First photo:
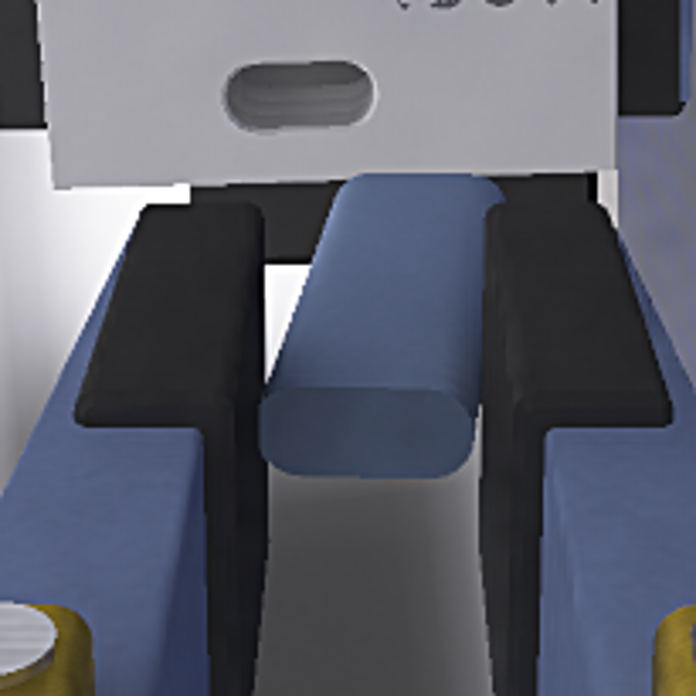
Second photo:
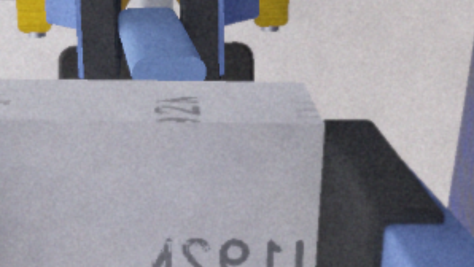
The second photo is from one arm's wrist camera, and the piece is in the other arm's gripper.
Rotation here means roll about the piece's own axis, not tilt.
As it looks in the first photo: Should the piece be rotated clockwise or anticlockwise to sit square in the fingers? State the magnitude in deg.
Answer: clockwise, 2 degrees

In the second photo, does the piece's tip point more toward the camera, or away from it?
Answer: toward

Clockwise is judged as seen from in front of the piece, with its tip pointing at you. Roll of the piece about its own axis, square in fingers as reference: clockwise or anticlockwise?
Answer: clockwise
